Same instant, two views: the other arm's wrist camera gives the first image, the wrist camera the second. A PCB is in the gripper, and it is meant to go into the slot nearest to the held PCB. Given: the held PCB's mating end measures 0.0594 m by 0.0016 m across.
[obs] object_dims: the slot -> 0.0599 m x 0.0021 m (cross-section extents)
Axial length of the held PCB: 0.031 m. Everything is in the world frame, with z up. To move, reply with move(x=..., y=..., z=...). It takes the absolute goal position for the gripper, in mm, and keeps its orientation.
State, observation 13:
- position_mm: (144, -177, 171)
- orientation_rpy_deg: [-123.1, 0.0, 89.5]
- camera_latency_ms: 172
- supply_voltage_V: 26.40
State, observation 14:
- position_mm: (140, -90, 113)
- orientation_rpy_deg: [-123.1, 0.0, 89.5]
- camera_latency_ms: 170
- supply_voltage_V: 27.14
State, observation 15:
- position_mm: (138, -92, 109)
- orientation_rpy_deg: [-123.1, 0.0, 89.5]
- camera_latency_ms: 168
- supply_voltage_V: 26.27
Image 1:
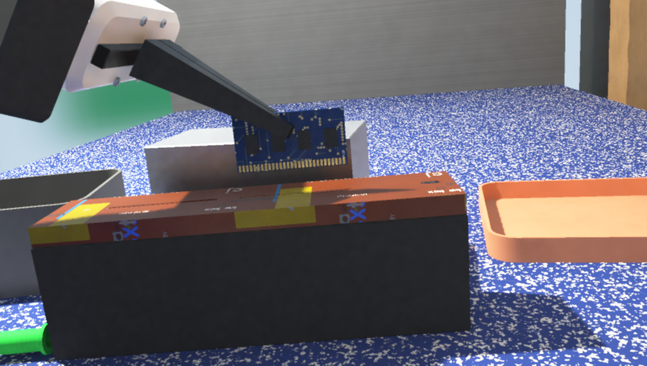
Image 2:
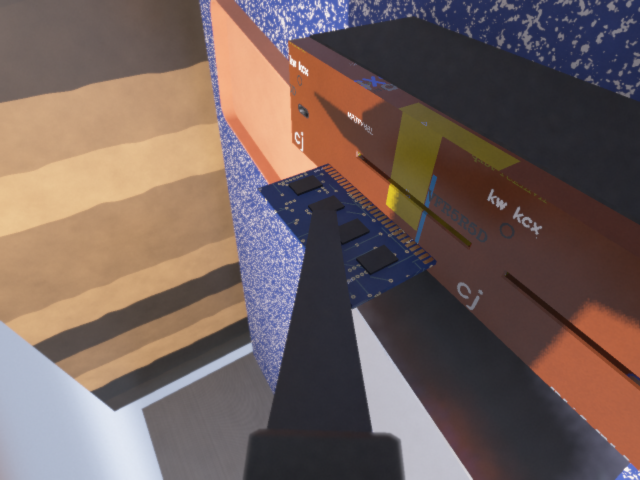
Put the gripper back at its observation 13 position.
move(x=144, y=-177, z=171)
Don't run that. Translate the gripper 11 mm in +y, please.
move(x=138, y=-81, z=109)
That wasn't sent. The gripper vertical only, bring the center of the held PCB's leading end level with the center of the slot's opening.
move(x=138, y=-92, z=95)
